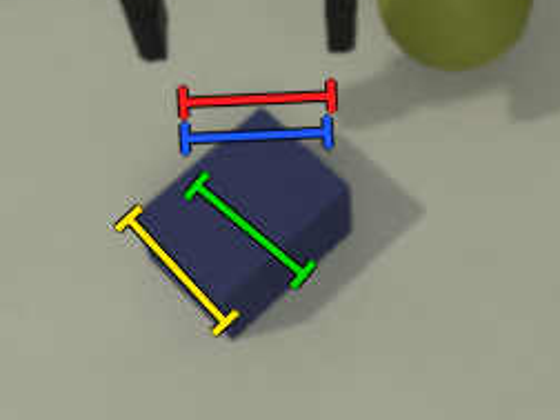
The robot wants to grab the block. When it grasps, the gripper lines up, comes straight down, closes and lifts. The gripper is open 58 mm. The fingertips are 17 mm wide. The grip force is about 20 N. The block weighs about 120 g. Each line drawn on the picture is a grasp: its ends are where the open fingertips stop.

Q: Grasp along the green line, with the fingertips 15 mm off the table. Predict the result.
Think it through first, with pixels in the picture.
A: Open fingertips: (196, 185) and (303, 274)
Way in: clear.
The fingers overlap it by 27 mm from their tips.
Width at the pads: 50 mm
Once gripped, the pads press on it head-on.
Weight: about 120 g
Center of mass: (246, 223), 1 mm horizontally from the middle of where it's gripped
The pads can hold that.
Answer: It's held firmly, and lifts cleanly.
